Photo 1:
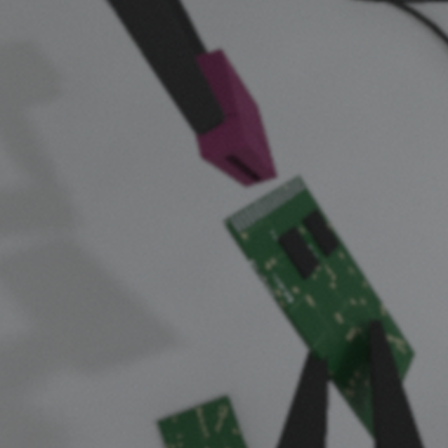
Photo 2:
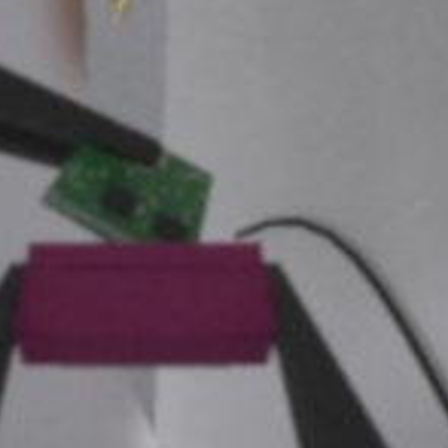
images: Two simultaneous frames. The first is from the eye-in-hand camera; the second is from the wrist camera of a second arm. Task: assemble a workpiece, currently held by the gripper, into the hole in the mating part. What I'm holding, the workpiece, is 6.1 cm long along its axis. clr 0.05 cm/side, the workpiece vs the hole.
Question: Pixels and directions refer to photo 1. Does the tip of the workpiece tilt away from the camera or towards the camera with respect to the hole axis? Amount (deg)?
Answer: Towards, 8 deg
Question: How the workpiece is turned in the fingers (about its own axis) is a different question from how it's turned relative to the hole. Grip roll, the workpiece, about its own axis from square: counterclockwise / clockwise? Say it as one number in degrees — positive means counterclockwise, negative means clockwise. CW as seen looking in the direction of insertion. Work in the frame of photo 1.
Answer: 23
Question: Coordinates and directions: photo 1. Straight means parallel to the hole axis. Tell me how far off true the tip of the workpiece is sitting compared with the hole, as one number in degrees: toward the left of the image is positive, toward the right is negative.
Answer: 18°
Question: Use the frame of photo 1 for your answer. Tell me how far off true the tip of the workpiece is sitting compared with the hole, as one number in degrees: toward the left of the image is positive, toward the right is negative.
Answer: 18°
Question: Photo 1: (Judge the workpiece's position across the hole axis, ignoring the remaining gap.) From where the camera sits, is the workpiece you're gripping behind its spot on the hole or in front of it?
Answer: In front
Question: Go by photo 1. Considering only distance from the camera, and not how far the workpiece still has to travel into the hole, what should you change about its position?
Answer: Move it farther from the camera
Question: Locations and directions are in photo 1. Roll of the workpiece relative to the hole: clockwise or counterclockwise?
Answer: Counterclockwise
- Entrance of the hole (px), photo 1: [245, 170]
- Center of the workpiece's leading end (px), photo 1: [265, 195]
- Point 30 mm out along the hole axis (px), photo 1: [277, 283]
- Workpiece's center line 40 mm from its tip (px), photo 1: [354, 330]
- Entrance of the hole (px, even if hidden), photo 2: [145, 259]
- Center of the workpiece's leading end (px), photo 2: [114, 242]
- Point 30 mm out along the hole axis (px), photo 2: [145, 167]
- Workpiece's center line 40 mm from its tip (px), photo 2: [146, 172]
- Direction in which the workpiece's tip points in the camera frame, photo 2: [-0.17, 0.30, -0.94]
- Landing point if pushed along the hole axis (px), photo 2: [113, 272]
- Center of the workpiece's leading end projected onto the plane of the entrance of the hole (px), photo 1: [255, 160]
